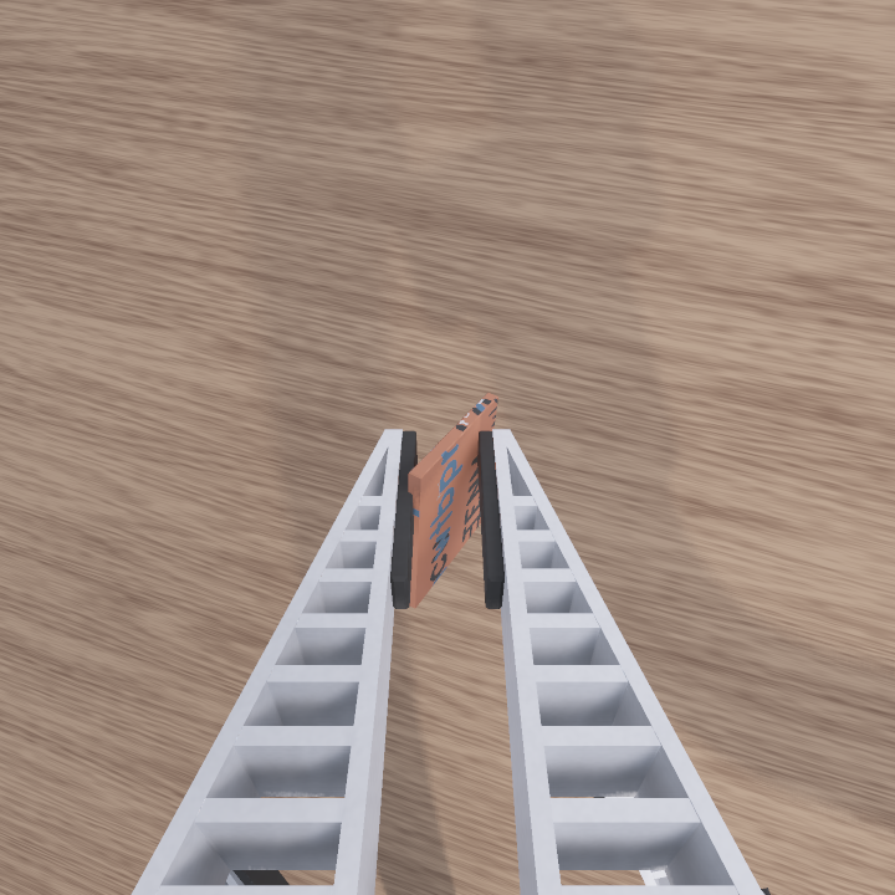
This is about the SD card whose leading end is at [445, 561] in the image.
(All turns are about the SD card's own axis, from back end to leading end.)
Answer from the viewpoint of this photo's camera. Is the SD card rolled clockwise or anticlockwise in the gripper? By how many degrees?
30.9 degrees clockwise
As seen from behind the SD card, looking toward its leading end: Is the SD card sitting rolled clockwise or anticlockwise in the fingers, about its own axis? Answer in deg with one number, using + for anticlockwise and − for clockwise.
-30.9
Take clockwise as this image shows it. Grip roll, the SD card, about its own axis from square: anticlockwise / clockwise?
Clockwise
